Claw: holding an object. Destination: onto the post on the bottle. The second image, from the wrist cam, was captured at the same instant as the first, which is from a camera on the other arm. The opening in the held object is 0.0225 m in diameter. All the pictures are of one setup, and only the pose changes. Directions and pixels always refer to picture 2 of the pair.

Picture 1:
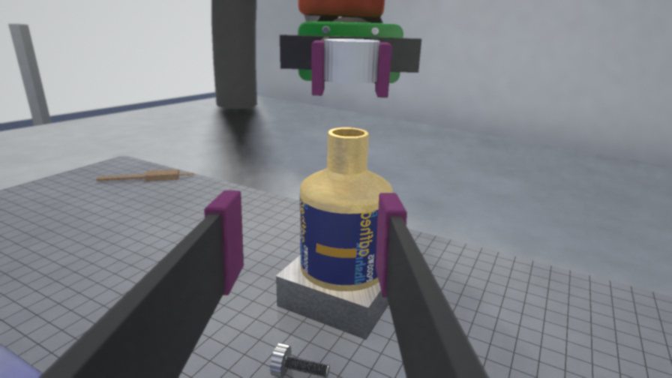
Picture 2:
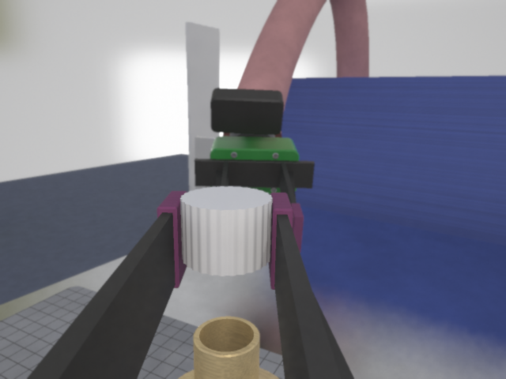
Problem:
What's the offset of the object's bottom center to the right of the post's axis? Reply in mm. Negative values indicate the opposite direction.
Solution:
0.0

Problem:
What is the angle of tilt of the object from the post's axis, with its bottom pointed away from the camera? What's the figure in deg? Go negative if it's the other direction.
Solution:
0

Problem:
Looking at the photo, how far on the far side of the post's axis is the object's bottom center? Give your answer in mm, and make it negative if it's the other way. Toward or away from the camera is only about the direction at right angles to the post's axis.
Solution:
0.0

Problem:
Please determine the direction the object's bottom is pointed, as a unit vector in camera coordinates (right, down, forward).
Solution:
[-0.02, 0.97, 0.24]

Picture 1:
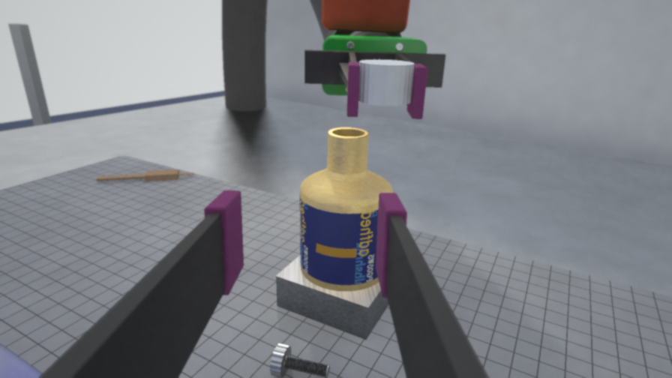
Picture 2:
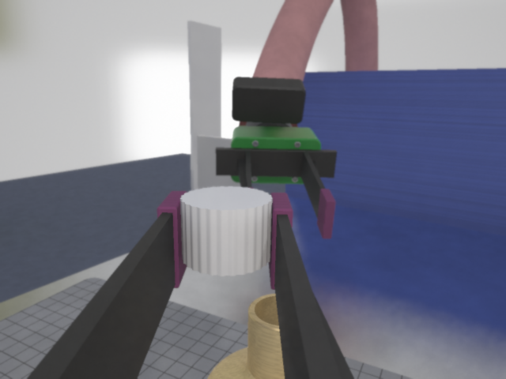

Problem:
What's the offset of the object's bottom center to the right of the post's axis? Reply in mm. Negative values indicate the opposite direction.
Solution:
-17.3

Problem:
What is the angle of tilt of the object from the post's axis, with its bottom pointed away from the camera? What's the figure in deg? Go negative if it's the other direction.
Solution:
0

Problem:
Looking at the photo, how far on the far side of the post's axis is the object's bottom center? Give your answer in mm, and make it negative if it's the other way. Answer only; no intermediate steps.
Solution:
0.8

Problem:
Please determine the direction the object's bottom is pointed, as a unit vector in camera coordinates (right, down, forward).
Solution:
[-0.02, 0.97, 0.24]
